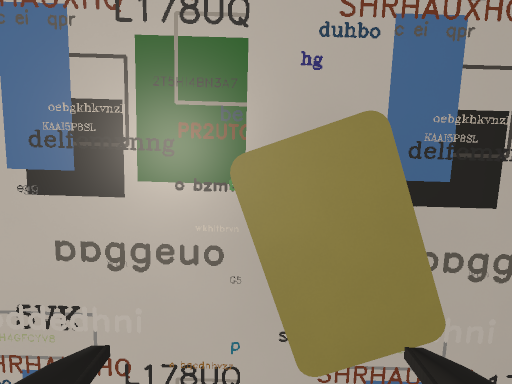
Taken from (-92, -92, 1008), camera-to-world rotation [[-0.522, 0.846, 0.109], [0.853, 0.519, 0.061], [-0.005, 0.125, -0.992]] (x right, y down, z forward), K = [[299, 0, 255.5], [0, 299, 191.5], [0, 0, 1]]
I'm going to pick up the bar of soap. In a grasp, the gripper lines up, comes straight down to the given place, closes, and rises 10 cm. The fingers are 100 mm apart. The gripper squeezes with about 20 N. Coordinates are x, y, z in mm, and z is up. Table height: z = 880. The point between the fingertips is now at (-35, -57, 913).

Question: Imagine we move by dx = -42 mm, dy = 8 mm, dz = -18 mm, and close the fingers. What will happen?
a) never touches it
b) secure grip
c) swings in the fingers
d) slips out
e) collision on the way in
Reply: b

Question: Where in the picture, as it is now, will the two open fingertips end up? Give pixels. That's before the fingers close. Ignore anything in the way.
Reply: (201, 245) and (461, 246)

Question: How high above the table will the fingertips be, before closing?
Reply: 16 mm
